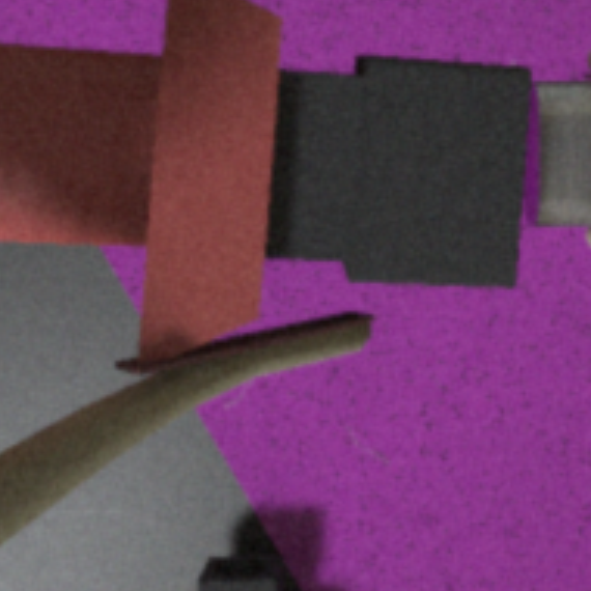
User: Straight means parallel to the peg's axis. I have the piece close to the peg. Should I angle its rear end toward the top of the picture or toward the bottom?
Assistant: Bottom
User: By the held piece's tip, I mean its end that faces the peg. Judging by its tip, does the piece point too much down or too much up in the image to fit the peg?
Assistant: down
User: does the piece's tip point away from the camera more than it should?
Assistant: yes
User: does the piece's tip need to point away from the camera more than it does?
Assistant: no
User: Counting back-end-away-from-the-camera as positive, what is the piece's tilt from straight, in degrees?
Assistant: -2.2 degrees
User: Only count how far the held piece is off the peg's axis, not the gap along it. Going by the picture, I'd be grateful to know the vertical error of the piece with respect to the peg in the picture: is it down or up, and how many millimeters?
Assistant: Down, 2.2 mm
